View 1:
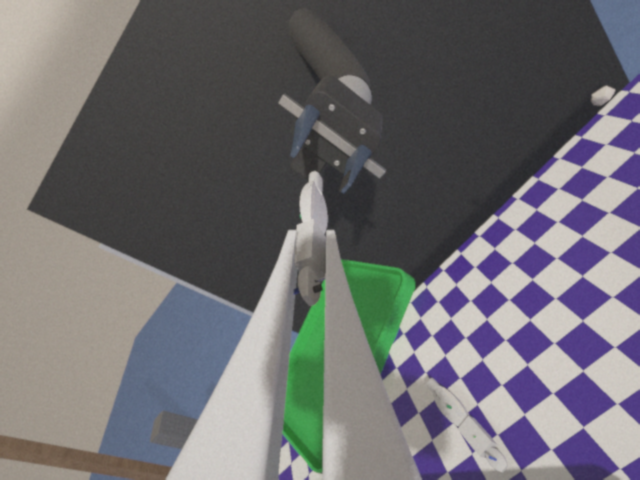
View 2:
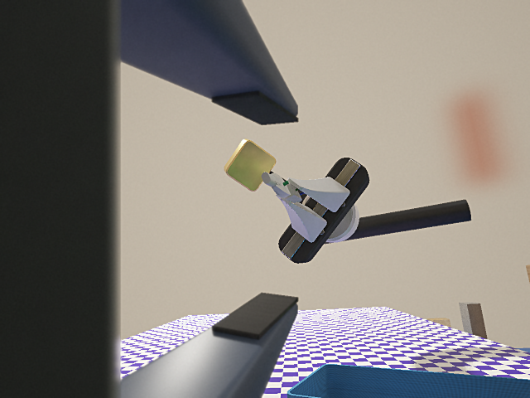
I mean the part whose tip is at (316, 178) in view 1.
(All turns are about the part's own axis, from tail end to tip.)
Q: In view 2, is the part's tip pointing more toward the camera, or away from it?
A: Toward
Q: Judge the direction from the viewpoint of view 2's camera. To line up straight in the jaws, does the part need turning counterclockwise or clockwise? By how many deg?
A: Counterclockwise, 26.2 degrees
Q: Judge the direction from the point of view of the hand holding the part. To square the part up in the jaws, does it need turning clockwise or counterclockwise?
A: Clockwise
